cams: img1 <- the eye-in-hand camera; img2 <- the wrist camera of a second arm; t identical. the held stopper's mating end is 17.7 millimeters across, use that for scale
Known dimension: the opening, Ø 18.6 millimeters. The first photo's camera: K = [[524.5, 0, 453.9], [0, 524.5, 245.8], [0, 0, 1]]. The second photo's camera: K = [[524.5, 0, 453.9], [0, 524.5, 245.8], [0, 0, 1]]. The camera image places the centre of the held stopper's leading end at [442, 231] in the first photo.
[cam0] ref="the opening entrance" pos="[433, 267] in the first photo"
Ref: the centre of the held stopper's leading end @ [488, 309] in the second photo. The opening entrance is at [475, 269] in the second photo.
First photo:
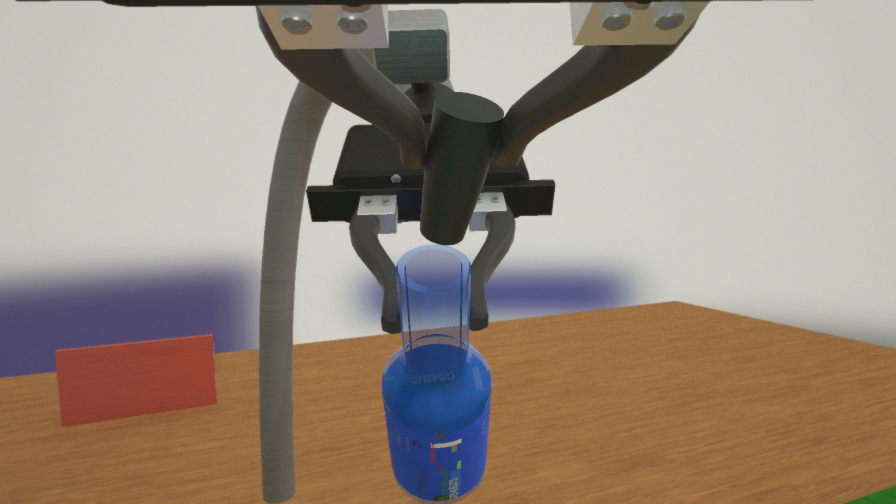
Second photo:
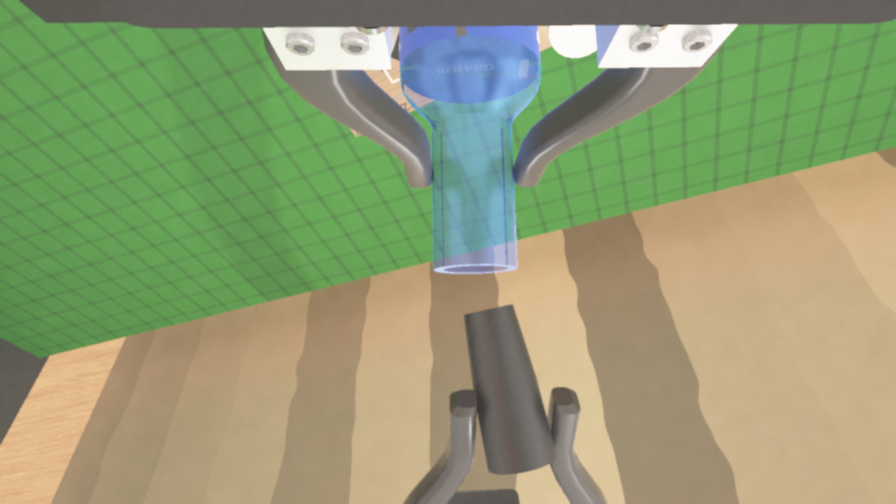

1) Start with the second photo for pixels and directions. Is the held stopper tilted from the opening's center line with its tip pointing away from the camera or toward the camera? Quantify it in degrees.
toward, 1°
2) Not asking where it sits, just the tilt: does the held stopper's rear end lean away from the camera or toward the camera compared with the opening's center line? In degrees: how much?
away, 1°
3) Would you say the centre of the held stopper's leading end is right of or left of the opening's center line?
right
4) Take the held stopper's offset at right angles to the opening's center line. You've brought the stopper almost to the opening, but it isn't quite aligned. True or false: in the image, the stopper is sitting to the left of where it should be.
False
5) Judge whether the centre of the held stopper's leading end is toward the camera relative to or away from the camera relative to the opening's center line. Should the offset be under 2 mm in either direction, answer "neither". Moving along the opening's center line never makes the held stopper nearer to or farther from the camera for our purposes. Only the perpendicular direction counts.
toward
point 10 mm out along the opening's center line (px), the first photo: [432, 242]
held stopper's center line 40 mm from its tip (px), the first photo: [468, 111]
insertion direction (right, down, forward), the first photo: [0.00, 0.79, 0.61]
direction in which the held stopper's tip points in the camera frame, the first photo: [-0.19, 0.78, 0.60]
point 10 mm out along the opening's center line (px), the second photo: [476, 304]
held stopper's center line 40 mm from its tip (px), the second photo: [520, 457]
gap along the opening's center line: 1.2 cm
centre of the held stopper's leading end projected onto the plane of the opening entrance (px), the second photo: [486, 267]
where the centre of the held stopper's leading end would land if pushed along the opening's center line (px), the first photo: [442, 260]
